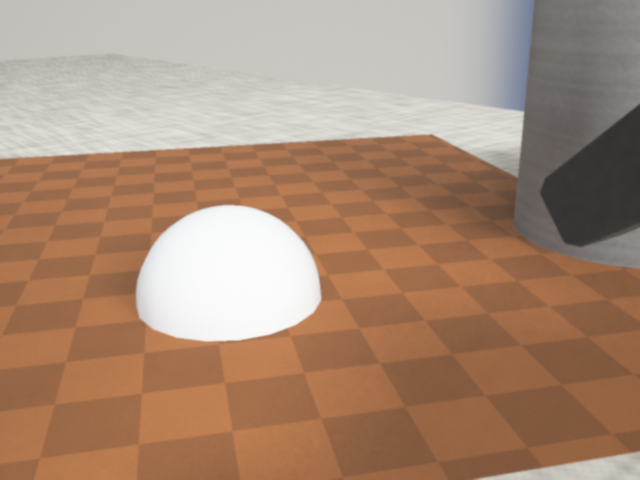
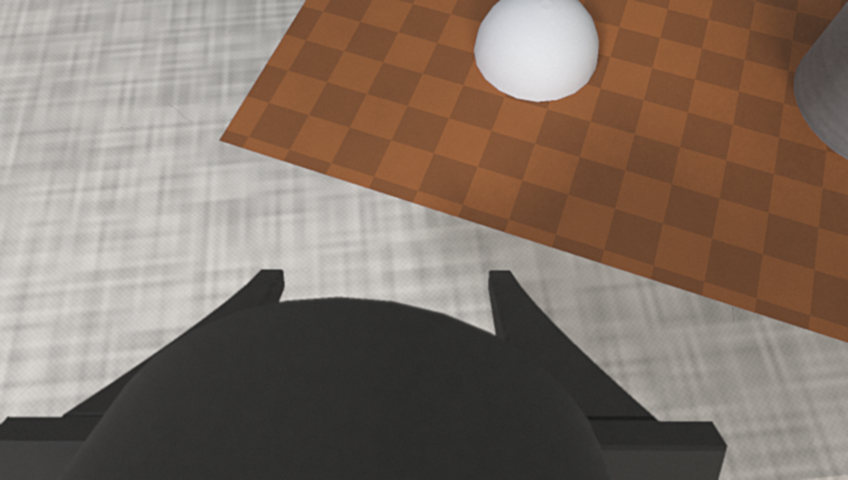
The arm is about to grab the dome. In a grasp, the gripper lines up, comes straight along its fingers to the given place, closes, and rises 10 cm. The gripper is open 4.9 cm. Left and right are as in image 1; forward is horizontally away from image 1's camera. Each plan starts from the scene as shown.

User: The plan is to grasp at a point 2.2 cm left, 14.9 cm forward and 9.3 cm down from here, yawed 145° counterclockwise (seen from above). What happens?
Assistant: A finger hits the table on the way in.

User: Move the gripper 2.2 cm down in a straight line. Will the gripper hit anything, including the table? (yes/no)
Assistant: no

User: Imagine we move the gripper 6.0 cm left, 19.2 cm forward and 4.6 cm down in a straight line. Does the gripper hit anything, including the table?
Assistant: No
